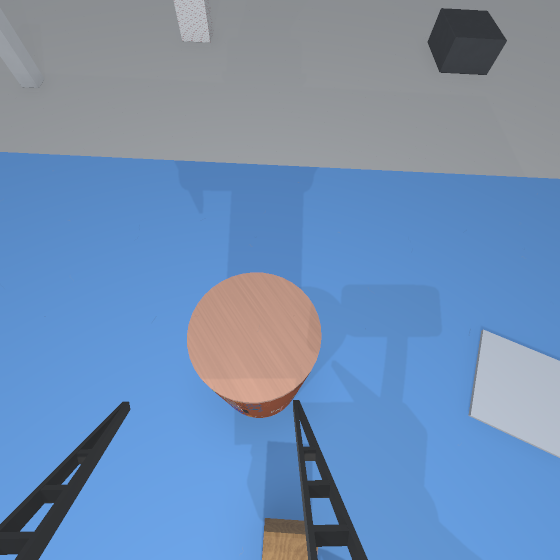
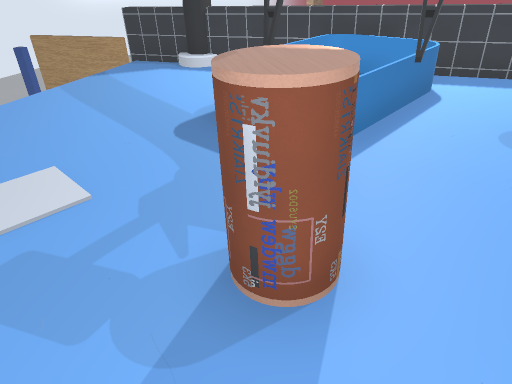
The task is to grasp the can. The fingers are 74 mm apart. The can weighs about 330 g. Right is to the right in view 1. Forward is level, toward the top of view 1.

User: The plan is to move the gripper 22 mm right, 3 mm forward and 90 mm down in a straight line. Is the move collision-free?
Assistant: Yes
